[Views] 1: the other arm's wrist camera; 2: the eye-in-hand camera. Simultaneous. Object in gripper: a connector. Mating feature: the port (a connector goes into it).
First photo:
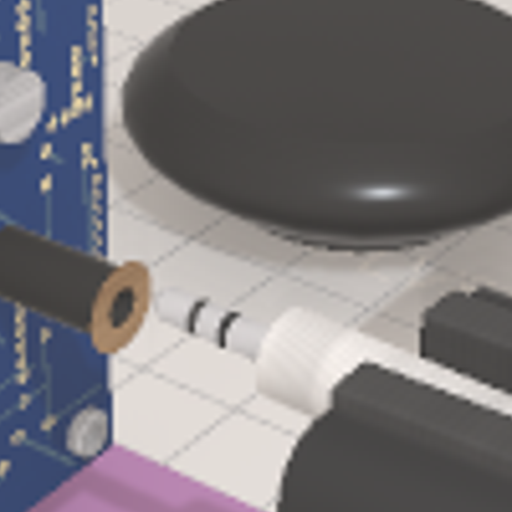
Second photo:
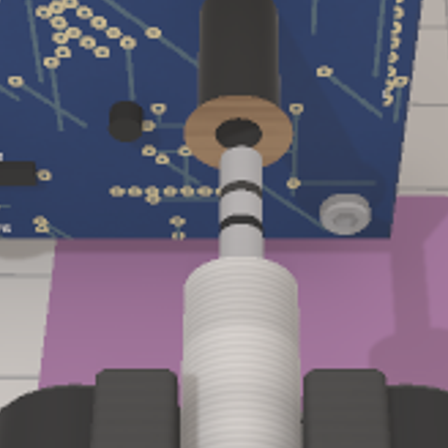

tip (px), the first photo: (162, 301)
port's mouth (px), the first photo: (121, 307)
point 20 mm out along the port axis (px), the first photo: (292, 376)
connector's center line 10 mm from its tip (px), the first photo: (247, 337)
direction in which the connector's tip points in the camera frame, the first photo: [-0.82, -0.40, 0.41]
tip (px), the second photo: (241, 155)
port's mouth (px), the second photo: (238, 134)
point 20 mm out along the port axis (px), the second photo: (238, 319)
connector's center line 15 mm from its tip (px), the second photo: (241, 300)
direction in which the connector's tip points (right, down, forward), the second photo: [0.00, -0.83, 0.56]
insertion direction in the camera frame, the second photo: [0.00, -0.82, 0.58]
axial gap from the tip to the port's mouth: 4.7 mm
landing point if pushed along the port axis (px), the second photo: (241, 115)
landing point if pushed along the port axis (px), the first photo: (122, 285)

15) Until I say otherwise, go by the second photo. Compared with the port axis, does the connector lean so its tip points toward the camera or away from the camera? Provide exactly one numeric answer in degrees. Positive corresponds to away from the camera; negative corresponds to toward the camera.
-1

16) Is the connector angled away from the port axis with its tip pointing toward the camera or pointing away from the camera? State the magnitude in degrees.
1 deg toward

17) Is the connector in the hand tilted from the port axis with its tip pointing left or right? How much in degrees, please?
0 deg

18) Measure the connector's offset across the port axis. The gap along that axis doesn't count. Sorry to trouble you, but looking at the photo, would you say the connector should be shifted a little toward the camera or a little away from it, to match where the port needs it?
away

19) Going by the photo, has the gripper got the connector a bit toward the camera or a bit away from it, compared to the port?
A bit toward the camera, 2.4 mm.
